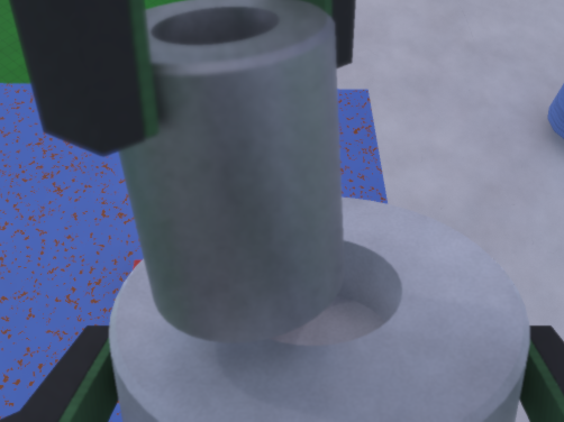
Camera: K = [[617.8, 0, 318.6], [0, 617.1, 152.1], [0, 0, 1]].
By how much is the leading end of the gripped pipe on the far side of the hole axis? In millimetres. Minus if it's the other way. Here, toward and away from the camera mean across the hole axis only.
-15.5

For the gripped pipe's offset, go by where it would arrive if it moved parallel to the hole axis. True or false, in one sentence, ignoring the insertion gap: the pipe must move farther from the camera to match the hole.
True, it must move farther from the camera.

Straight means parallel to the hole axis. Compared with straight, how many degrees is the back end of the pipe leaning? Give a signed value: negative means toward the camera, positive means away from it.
-4°

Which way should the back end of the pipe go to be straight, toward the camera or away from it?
Away from the camera, by 4°.

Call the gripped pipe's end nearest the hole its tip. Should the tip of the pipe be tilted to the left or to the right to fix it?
The tip should be tilted to the left.

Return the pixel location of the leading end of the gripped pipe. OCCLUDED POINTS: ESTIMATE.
(249, 271)

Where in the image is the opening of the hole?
(313, 284)

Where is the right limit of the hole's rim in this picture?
(400, 281)

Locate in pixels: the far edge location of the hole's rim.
(308, 237)

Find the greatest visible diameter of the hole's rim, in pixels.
179 px

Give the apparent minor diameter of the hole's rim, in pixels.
108 px

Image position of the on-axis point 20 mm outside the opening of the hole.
(313, 212)

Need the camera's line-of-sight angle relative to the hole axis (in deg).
54°

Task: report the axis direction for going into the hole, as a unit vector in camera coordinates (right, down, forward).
[-0.01, 0.91, 0.41]

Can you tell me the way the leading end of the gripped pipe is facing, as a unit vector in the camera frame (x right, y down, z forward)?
[0.05, 0.88, 0.48]

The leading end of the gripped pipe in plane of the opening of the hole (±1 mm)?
No

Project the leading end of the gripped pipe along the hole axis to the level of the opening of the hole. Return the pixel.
(252, 329)
